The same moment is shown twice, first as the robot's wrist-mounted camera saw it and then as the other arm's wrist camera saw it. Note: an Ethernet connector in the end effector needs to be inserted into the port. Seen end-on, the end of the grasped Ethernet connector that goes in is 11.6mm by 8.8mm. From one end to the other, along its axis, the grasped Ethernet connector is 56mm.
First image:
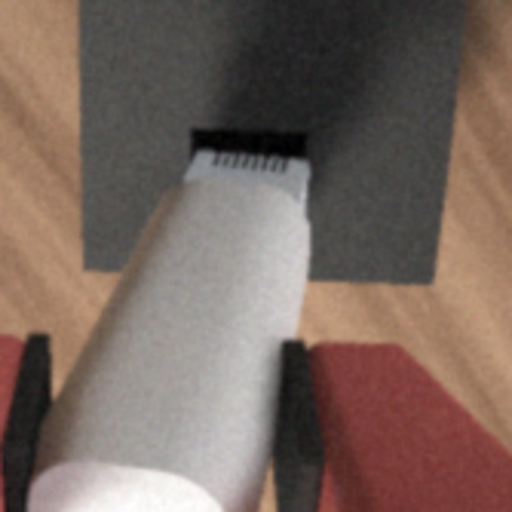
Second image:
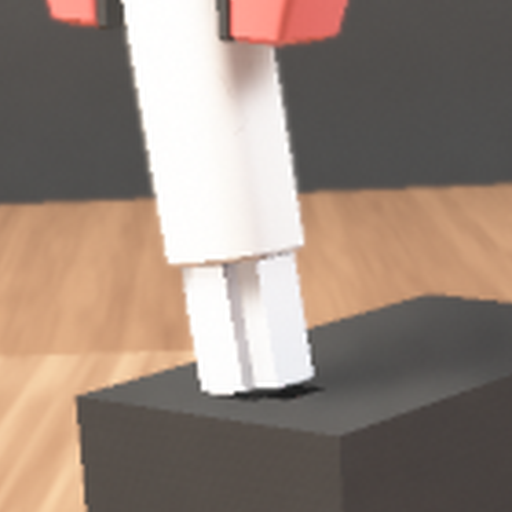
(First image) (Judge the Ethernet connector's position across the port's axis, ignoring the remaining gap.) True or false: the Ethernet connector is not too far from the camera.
False
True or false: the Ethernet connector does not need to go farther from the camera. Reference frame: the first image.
True
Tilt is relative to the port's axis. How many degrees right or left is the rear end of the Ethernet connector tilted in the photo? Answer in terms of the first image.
8° left.
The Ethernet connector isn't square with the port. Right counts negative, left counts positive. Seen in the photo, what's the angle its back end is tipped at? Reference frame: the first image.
8°
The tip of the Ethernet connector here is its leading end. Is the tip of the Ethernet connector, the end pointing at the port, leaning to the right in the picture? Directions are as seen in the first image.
Yes
